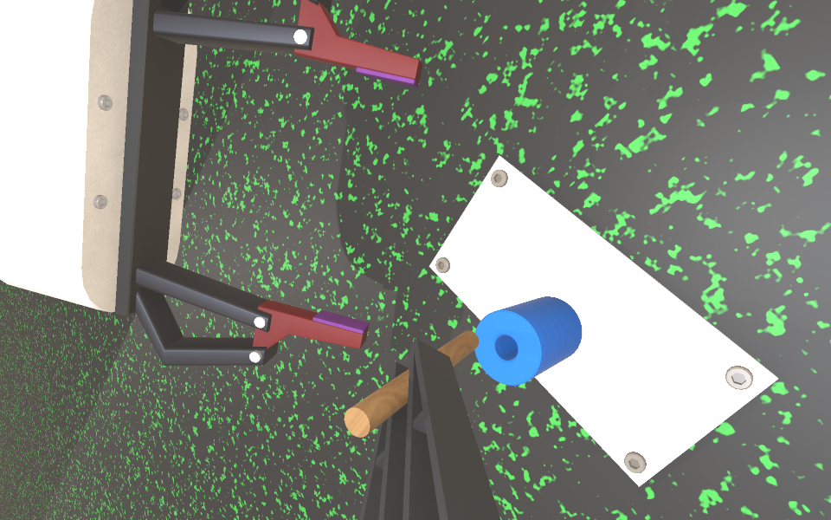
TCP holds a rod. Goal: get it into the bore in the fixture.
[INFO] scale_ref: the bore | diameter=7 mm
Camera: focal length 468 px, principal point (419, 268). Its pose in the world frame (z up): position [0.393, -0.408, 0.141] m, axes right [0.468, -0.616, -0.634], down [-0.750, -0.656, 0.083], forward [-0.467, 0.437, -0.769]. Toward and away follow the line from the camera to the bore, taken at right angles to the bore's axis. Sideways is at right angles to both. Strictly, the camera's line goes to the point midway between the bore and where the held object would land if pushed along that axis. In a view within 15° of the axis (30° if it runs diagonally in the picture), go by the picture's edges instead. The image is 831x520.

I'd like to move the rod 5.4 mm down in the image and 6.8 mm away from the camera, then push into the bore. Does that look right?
Not yet. That move goes the wrong way. Tilt the rod's back end 8 degrees up in the image and 9 degrees away from the camera, pivoting on its tip. Shift the rod 5.4 mm down in the image and 6.8 mm towards the camera. Then guide it straight in.

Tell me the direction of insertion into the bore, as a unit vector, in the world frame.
[0.00, 0.00, -1.00]

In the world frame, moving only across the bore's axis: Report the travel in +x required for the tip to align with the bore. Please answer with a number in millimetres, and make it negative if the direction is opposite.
+3.9

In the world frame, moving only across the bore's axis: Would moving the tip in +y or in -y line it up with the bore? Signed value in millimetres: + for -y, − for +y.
+7.8

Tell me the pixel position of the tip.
(469, 340)

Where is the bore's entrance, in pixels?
(505, 348)

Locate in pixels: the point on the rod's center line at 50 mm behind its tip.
(364, 417)

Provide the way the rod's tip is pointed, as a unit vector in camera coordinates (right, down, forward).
[0.47, -0.14, 0.87]

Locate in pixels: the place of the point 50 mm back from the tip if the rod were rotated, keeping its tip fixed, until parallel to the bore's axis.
(325, 393)
